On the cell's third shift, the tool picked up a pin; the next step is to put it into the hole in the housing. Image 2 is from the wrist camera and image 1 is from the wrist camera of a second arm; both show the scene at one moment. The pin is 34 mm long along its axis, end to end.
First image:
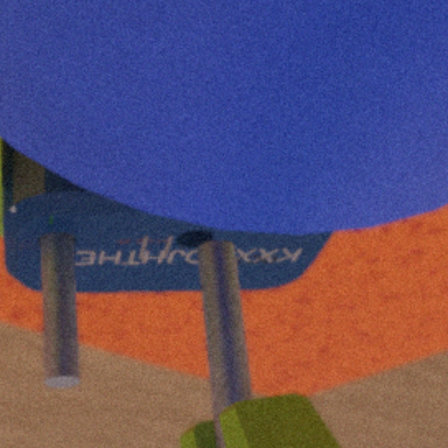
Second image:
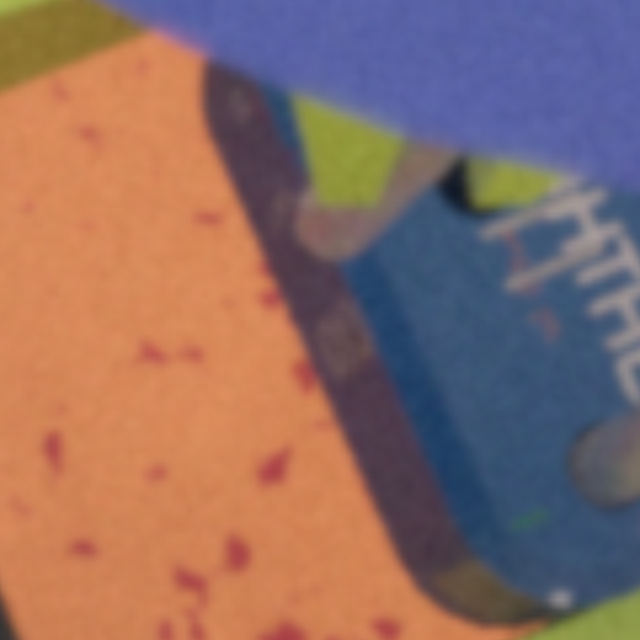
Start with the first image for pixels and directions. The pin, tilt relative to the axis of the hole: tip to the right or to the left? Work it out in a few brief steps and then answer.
Tip at (216, 248)
10 mm back along its center line: (224, 329)
If it were straight, that would be at (228, 328)
The difference has a component of 3.7 px to the left
At about 9.21 px/mm, that's 3.7 / 9.21 = 0.4 mm
Its rear end leans asin(0.4 / 10) = 2° that way, so its tip points to the right
Answer: Right
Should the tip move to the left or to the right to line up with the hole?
Left
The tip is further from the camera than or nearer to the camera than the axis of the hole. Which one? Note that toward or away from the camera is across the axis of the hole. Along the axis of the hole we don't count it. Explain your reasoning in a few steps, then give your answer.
The first image: tip at (216, 248), hole at (194, 239)
The second image: tip at (333, 221), hole at (476, 176)
Let g be the gap along the axis, d the offset away from the first image's camera, and s the offset to the right in the first image
s ≈ 2.4 mm
In the first image it looks 1.3 mm out along the axis: 0.88 g + 0.47 d - 0.01 s = 1.3
In the second image it looks -6.9 mm out along the axis: 0.32 g + 0.93 d + 0.18 s = -6.9
Solving: g = 7.0 mm, d = -10.3 mm
Answer: Nearer
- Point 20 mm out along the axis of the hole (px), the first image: (215, 386)
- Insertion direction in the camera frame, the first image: [-0.04, -0.86, 0.51]
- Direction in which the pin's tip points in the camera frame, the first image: [0.00, -0.87, 0.49]
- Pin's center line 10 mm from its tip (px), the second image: (370, 181)
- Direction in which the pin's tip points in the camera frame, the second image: [-0.14, 0.23, 0.96]
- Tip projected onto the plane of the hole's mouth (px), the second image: (314, 248)
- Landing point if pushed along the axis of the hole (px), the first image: (208, 197)
